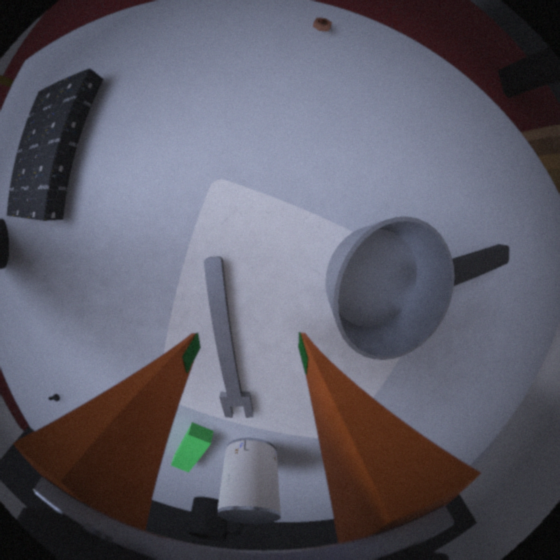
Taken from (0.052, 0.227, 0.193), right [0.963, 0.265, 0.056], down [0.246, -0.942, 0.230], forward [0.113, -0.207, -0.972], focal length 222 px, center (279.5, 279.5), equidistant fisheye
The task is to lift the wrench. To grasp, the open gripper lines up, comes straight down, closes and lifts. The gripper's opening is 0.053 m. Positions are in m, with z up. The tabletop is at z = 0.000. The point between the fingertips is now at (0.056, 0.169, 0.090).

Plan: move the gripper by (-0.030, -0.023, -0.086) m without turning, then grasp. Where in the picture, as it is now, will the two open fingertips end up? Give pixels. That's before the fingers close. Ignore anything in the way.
(191, 308) and (246, 308)

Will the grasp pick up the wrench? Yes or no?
Yes

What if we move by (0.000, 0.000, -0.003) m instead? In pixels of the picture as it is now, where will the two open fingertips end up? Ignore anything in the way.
(201, 337) and (297, 337)

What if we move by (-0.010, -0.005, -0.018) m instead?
(190, 329) and (275, 329)
